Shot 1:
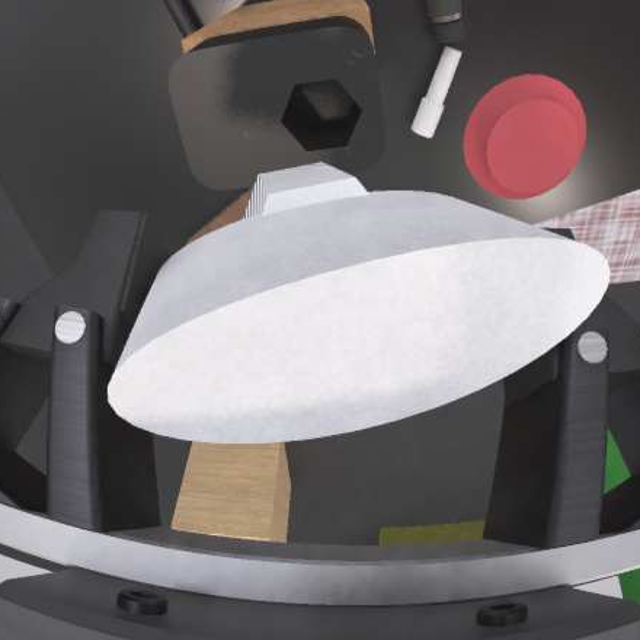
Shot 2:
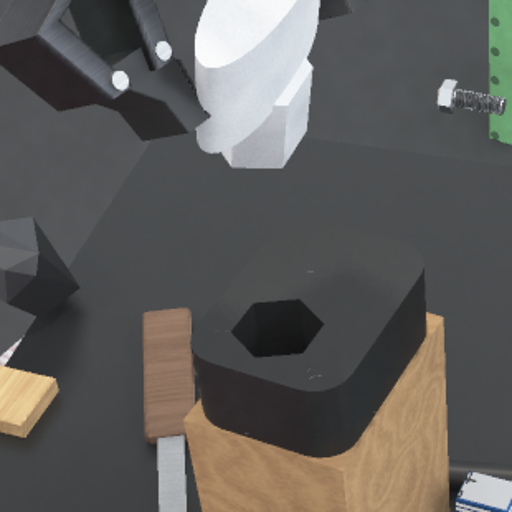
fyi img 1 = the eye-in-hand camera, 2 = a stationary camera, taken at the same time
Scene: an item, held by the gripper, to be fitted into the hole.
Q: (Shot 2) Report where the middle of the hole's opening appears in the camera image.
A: [277, 327]
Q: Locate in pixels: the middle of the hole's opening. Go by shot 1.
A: [321, 116]
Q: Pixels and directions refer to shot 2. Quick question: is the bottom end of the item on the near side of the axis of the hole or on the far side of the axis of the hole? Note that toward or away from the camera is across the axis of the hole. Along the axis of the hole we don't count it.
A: Far side
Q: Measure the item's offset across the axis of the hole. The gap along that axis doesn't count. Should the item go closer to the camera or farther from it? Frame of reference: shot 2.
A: Closer
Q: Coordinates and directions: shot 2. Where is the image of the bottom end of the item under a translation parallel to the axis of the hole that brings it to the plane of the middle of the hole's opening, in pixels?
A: [281, 322]
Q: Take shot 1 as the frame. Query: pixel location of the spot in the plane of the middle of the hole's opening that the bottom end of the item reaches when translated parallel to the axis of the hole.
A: [314, 117]
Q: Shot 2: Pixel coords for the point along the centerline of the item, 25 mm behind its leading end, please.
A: [258, 81]
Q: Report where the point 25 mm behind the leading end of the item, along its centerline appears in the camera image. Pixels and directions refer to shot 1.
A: [318, 248]
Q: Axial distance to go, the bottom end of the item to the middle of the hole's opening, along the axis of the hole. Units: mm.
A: 73.2 mm
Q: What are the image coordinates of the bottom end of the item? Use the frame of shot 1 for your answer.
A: [299, 221]
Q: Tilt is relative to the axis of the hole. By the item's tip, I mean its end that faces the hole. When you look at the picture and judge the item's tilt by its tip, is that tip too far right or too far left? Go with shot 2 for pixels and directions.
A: The tip is too far left.
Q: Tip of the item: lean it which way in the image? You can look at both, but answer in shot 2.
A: Right
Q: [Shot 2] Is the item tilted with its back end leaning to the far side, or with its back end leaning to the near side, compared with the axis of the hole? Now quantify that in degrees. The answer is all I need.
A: 22° to the near side
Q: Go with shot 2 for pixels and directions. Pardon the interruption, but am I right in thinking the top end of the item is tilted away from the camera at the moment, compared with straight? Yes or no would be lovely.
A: No
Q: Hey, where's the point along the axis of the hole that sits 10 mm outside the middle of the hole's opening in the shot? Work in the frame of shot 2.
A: [274, 304]
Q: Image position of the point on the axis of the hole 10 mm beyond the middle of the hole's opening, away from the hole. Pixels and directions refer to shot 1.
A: [320, 125]
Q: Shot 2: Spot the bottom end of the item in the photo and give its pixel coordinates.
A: [255, 132]
